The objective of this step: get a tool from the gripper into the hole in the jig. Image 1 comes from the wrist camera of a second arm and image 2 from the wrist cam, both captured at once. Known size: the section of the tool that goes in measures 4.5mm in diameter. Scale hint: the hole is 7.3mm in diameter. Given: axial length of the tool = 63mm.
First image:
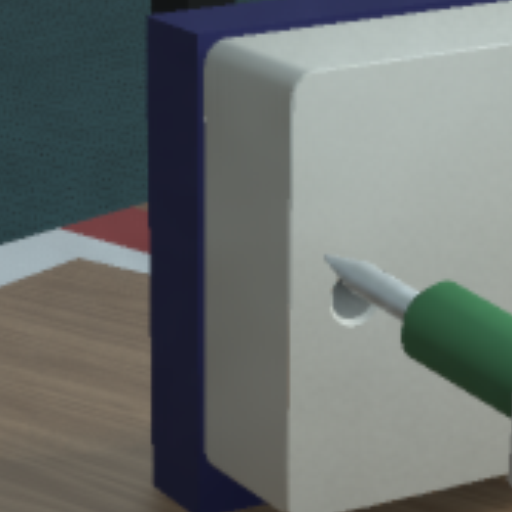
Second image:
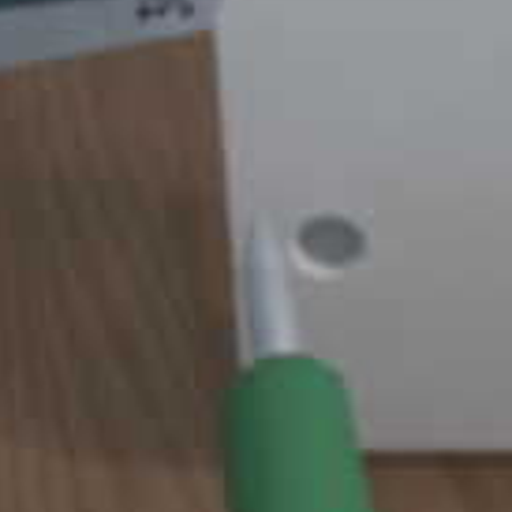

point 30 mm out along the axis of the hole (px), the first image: (480, 357)
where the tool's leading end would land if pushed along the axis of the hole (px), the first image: (312, 250)
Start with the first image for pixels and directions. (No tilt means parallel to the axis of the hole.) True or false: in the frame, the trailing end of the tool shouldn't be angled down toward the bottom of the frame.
True
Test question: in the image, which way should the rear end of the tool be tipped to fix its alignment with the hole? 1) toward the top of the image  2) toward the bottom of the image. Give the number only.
1
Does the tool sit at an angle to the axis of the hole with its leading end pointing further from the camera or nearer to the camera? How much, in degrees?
16° nearer
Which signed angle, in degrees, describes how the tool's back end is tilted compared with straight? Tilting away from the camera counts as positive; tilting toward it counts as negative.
+16°
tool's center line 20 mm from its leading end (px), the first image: (427, 317)
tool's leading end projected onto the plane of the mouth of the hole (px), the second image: (259, 192)
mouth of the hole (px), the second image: (328, 248)
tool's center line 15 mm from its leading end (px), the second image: (274, 338)
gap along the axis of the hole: 3 mm
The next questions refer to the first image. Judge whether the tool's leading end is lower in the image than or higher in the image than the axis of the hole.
higher
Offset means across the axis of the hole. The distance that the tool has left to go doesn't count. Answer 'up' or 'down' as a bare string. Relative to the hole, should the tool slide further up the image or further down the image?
down
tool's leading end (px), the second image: (256, 212)
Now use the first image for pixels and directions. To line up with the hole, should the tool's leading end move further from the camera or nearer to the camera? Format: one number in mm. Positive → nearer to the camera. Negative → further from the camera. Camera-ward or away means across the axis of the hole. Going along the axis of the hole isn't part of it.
-10
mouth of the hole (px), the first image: (356, 295)
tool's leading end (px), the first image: (325, 256)
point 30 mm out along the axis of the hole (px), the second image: (315, 495)
